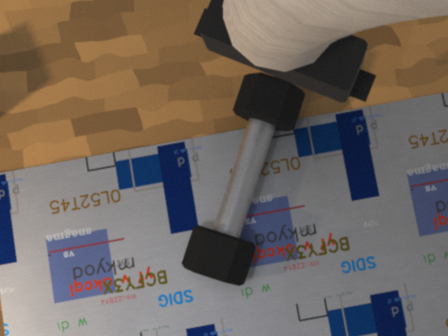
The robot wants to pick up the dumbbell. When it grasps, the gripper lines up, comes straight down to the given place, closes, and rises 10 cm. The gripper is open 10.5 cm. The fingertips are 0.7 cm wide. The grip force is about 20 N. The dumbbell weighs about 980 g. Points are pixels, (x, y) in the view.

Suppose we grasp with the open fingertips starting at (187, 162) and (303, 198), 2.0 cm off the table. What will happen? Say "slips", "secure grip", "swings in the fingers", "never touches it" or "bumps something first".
secure grip
